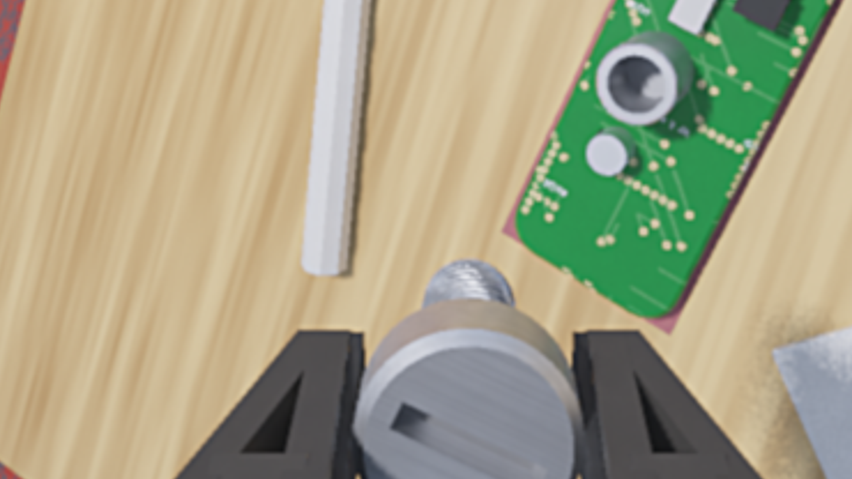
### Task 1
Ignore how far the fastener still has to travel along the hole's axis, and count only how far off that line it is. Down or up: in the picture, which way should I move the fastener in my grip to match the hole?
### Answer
up
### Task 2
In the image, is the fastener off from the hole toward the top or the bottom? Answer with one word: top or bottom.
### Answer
bottom
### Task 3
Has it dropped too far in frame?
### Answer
Yes
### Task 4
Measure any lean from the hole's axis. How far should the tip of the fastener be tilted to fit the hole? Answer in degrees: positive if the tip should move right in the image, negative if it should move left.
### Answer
+21°
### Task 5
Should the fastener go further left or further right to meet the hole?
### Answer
left
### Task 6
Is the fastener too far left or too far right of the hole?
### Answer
right
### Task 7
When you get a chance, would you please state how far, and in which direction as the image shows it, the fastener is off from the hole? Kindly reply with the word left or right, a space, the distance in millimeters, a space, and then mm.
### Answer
right 1.3 mm
